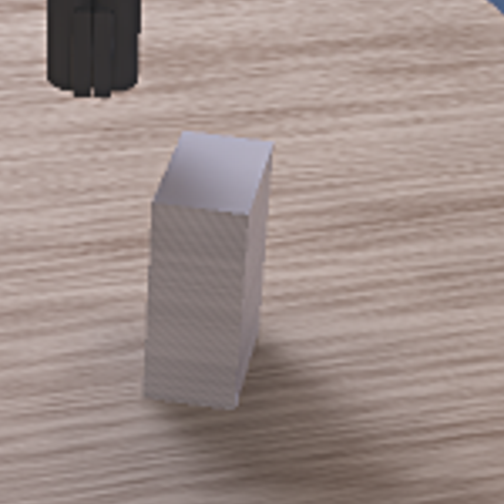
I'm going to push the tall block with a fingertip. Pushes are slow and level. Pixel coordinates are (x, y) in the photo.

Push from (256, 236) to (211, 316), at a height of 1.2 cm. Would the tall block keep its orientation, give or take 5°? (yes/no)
yes
